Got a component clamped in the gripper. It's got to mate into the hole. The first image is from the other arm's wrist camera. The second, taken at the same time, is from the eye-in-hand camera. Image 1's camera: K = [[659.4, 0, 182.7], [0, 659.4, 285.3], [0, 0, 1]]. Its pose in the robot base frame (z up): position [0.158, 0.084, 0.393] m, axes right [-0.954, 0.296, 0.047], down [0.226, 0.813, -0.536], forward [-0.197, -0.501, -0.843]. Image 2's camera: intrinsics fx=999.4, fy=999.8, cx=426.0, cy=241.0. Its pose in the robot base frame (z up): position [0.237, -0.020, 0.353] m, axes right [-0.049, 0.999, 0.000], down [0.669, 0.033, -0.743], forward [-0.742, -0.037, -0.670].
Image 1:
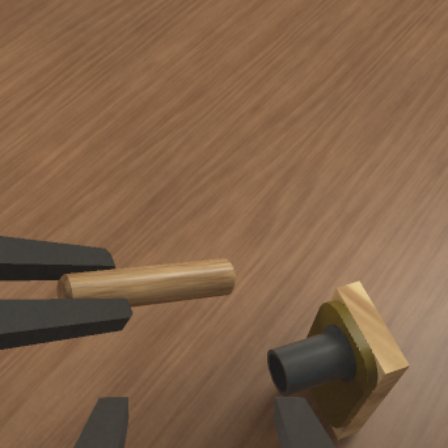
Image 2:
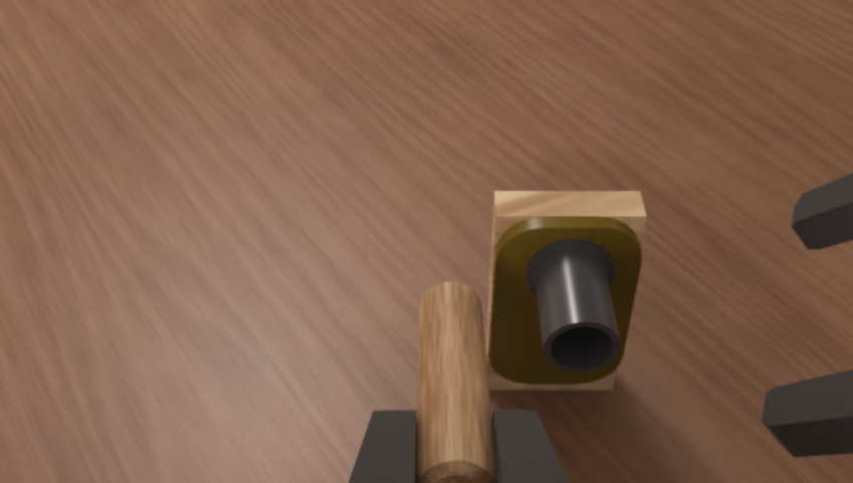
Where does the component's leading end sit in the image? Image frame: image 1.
[229, 276]
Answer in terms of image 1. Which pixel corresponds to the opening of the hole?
[277, 373]
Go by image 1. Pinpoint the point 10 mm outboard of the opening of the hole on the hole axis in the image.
[250, 381]
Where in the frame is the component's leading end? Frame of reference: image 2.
[450, 305]
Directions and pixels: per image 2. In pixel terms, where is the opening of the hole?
[581, 348]
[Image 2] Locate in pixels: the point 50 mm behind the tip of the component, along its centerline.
[455, 470]
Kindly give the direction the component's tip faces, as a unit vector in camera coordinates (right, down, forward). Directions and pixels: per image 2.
[0.01, -0.44, 0.90]
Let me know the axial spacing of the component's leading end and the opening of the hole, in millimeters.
9 mm
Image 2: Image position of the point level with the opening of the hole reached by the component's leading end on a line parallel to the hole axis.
[449, 274]
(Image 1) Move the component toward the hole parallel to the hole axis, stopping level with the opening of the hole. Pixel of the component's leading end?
[252, 269]
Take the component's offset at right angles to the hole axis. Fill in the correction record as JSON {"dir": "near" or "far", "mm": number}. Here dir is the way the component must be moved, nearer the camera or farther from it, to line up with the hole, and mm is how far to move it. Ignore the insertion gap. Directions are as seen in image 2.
{"dir": "far", "mm": 25}
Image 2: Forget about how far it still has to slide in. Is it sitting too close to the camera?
Yes
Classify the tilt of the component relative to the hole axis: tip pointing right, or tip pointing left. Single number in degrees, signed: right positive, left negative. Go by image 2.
-1.6
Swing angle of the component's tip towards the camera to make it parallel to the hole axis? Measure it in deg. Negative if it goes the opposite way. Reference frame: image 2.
15.8
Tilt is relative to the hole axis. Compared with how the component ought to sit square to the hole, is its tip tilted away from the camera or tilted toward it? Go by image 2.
Away from the camera
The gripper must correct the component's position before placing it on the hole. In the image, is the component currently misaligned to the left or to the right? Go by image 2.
To the left
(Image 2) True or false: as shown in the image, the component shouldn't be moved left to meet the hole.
True
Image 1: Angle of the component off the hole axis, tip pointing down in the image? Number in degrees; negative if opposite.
7.0
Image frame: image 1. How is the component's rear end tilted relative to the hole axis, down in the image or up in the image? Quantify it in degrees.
up, 7.0°
